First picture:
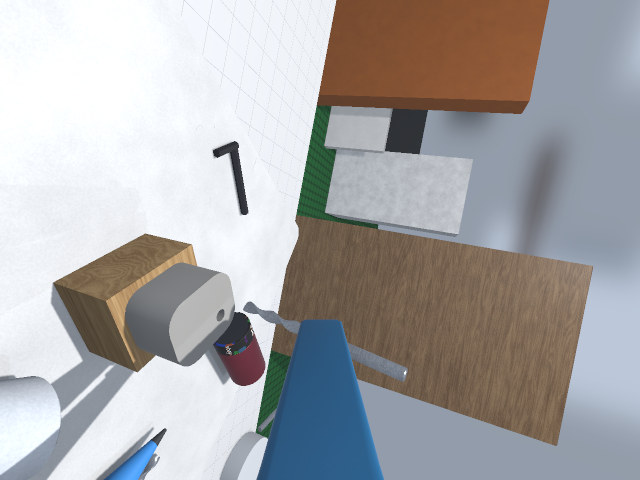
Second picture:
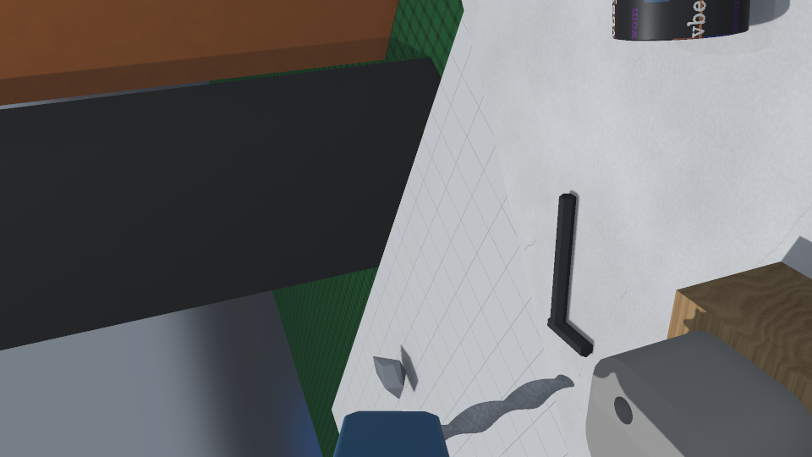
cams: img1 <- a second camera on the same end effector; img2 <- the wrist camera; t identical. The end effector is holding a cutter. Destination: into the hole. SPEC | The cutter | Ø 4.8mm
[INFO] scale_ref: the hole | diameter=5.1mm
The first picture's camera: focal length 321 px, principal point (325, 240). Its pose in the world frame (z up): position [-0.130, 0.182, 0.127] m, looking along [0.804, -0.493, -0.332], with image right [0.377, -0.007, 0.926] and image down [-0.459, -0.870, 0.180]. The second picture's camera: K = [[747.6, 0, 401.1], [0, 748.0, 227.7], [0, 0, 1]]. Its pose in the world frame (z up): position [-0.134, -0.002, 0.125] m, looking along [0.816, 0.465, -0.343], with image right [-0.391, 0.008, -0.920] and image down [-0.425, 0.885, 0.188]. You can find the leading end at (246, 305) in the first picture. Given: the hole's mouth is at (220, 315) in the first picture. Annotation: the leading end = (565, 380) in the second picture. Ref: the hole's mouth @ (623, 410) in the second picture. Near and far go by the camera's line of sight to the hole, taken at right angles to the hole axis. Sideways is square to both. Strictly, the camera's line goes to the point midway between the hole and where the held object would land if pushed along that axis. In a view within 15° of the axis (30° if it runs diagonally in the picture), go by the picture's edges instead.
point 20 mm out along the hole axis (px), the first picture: (262, 328)
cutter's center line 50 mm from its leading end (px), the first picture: (350, 351)
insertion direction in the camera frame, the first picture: [-0.93, -0.18, 0.33]
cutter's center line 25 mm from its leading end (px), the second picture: (455, 428)
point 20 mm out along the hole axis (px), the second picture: (527, 442)
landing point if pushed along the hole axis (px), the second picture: (590, 373)
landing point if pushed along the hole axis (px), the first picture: (235, 302)
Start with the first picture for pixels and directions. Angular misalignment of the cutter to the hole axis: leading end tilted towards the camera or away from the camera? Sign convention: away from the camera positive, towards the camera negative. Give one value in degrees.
5
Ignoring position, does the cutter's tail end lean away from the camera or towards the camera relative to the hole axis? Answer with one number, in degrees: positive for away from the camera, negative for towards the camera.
-5
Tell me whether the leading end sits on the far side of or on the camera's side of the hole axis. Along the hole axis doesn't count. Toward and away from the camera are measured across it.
far side
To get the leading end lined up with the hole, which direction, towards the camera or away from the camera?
towards
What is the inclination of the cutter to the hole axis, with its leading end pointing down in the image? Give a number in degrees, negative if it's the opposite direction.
-6
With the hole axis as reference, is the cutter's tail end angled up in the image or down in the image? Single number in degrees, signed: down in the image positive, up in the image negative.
6
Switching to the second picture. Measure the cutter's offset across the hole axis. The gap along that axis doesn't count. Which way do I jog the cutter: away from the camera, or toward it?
toward
